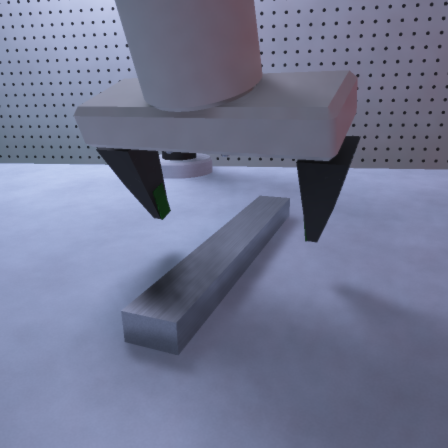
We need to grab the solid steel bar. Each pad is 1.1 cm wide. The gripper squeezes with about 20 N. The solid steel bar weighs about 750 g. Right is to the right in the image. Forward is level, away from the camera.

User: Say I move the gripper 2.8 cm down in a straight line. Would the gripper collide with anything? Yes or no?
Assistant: Yes
